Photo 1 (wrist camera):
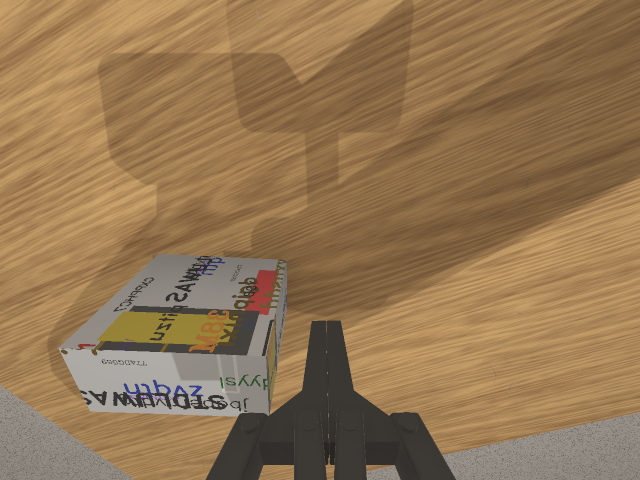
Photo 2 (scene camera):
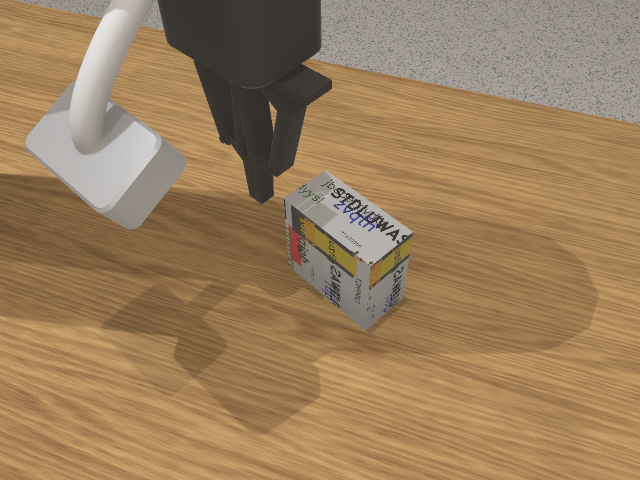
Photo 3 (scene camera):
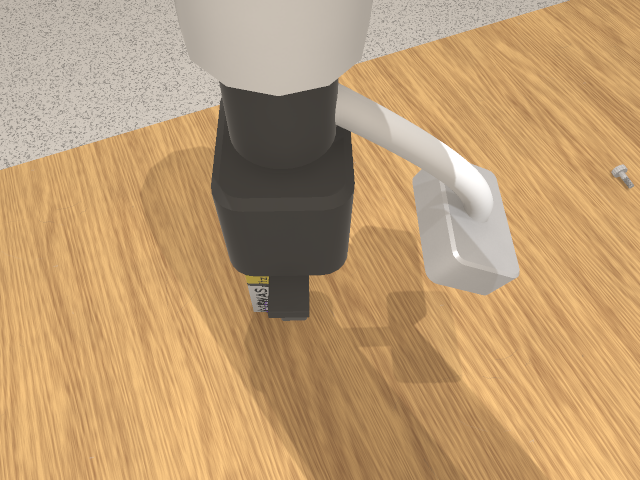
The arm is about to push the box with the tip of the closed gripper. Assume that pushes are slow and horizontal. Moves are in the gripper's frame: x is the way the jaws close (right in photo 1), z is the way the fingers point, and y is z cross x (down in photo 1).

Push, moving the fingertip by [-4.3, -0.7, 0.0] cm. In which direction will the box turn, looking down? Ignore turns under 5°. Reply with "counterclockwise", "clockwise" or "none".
counterclockwise

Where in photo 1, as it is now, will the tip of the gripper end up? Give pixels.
[214, 317]

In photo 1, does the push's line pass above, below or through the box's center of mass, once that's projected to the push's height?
Above it

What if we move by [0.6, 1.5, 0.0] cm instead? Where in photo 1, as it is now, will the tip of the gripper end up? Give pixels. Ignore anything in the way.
[340, 358]

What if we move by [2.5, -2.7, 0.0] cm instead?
[396, 273]

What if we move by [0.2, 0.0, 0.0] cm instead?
[330, 332]
